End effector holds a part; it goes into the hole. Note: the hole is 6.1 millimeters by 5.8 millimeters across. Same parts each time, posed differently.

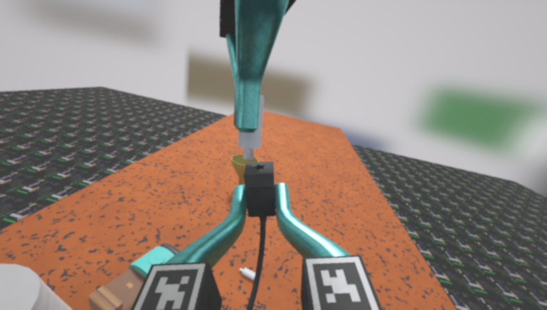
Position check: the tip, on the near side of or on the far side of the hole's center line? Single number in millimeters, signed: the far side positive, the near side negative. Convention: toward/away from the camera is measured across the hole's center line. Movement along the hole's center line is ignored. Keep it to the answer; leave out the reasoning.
4
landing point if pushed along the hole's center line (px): (249, 164)

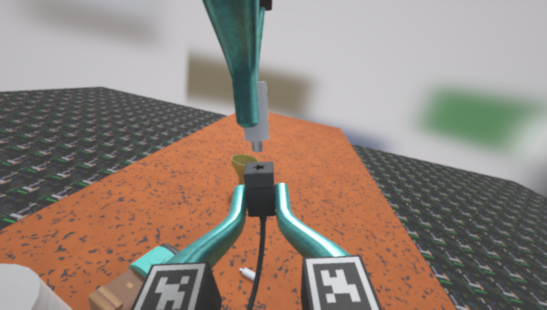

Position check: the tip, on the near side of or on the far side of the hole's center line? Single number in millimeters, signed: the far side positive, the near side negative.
0
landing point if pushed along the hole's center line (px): (259, 167)

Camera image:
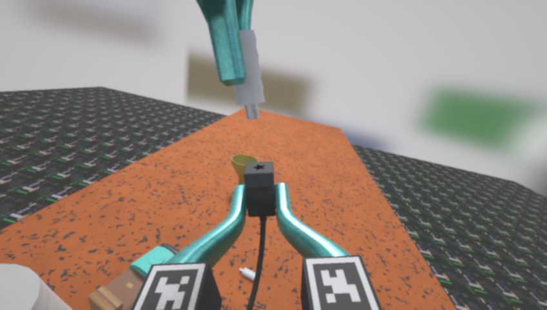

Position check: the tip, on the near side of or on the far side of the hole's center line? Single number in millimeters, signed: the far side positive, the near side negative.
-8
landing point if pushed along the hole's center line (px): (258, 175)

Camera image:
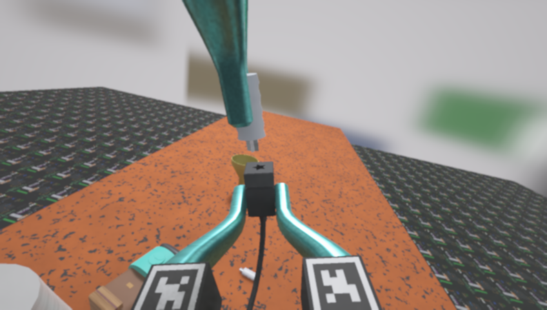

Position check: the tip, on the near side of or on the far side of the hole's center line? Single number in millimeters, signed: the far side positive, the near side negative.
-7
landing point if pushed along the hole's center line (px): (255, 174)

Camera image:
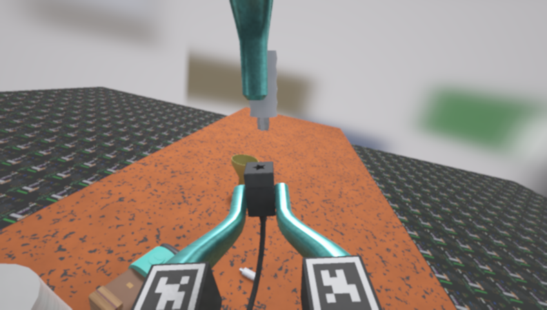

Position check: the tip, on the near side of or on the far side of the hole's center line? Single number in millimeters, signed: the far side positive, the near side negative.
-4
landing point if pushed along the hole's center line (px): (266, 170)

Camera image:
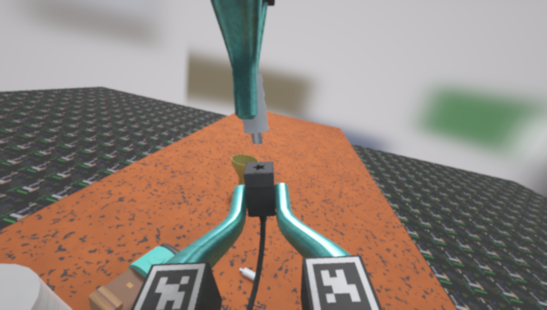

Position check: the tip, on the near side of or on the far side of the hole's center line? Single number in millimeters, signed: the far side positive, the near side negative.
2
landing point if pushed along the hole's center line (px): (259, 165)

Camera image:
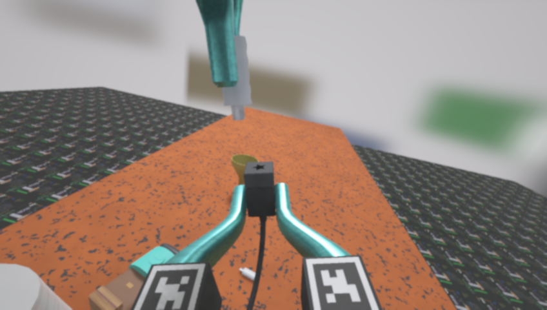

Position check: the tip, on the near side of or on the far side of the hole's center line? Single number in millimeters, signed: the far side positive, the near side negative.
-5
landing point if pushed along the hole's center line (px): (245, 173)

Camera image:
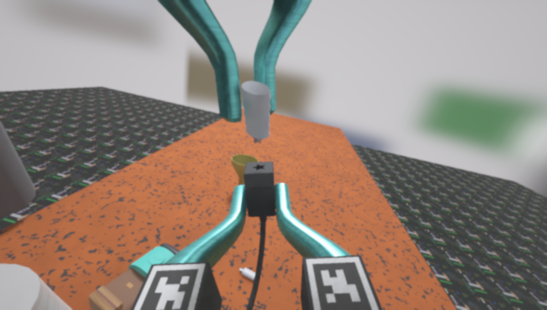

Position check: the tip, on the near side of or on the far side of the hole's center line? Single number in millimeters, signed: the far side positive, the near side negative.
4
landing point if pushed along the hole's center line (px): (259, 163)
